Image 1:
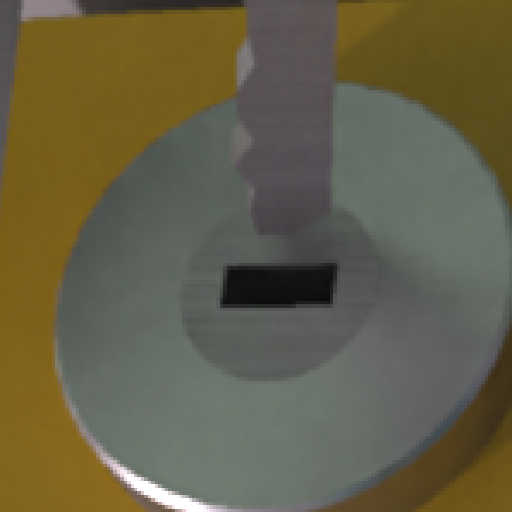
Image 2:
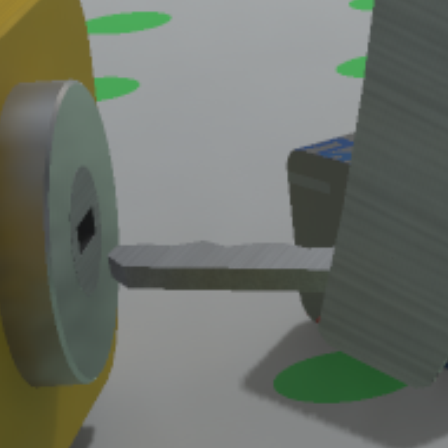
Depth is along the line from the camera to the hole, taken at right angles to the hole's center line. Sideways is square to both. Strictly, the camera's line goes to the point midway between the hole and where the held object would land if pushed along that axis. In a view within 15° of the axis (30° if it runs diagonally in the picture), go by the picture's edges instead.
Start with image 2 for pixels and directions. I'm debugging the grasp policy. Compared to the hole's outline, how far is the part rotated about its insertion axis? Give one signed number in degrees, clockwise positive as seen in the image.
-8°
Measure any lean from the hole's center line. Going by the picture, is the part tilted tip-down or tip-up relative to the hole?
tip-up
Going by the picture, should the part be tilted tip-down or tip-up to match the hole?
tip-down
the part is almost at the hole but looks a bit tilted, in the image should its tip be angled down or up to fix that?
its tip should be angled down.
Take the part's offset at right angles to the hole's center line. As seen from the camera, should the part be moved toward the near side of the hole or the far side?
near
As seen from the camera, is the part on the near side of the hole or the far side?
far
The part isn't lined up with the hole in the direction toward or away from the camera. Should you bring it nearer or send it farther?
Nearer
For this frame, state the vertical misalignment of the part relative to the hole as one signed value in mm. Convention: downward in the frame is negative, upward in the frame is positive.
-3.3 mm
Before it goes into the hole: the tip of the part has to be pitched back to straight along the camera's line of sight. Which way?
Toward the lens
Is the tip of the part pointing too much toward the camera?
No
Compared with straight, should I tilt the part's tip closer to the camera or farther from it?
Closer to the camera.
